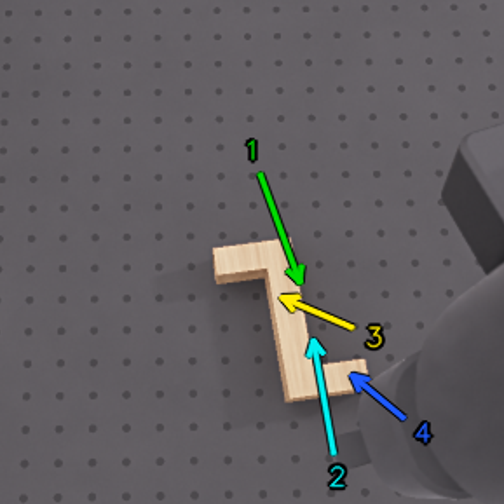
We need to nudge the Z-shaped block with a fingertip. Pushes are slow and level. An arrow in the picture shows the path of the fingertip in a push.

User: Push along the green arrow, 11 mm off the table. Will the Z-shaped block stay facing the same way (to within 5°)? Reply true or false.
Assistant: false
